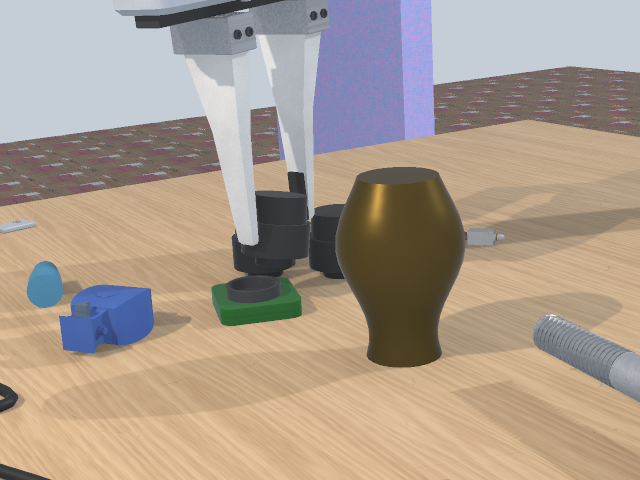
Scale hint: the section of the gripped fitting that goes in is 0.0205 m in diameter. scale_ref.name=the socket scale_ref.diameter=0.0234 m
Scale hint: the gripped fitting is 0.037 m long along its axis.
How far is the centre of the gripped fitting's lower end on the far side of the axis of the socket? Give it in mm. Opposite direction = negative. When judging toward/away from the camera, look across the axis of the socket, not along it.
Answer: 11.5

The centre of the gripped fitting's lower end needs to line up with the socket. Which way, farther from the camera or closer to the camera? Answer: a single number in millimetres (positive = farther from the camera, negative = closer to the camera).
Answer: -11.5

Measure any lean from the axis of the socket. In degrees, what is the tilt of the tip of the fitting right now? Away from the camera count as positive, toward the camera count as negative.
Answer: -6°

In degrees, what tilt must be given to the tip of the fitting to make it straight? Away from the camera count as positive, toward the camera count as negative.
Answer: +6°

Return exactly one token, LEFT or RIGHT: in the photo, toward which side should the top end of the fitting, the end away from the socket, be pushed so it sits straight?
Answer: LEFT

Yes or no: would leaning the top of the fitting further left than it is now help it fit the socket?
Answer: yes

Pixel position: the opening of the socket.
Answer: [253, 283]

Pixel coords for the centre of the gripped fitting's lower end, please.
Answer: [274, 264]

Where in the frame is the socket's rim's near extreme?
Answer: [253, 290]

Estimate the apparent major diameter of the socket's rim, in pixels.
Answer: 46 px

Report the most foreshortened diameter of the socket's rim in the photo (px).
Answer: 14 px

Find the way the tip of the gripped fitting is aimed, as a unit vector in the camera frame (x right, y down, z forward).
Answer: [-0.07, 0.99, 0.15]

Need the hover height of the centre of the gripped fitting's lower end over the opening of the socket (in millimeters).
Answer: 5.6 mm

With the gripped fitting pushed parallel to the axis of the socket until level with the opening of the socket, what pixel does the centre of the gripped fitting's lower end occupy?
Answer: [275, 275]
